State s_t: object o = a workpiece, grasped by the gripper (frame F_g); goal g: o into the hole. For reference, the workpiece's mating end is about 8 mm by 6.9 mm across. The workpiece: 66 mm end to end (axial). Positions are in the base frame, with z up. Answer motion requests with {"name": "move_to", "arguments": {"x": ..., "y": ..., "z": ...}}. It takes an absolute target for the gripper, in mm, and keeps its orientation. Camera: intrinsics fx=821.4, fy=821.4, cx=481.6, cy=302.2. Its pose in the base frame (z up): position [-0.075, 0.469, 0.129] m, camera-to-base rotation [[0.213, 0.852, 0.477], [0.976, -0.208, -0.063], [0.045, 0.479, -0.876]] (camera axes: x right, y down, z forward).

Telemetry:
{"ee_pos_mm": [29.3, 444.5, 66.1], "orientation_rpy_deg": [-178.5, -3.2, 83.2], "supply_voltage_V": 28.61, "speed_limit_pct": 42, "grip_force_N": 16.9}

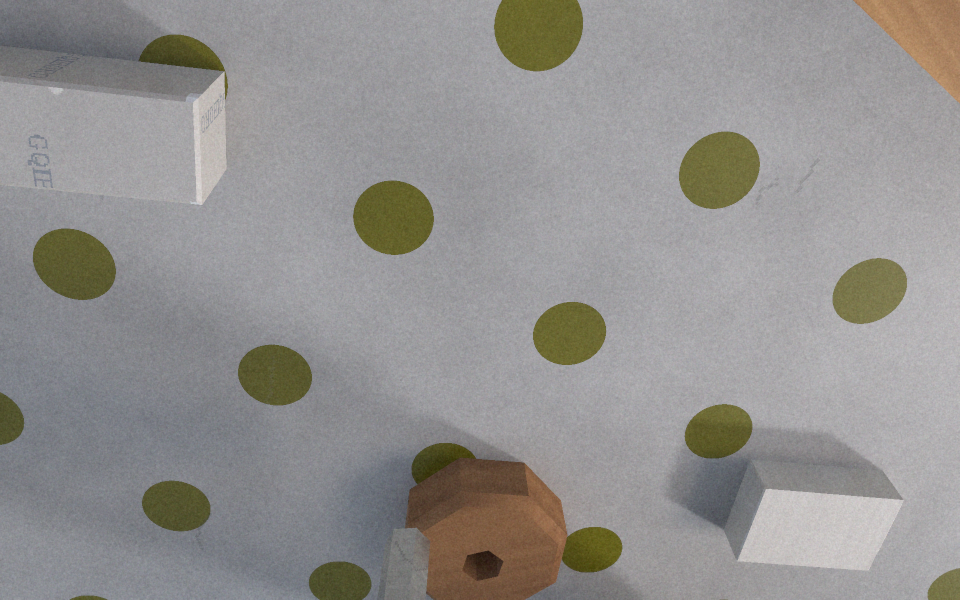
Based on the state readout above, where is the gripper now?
[29.3, 444.5, 66.1]
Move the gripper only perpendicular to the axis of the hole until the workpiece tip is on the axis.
{"name": "move_to", "arguments": {"x": 49.4, "y": 454.0, "z": 66.1}}
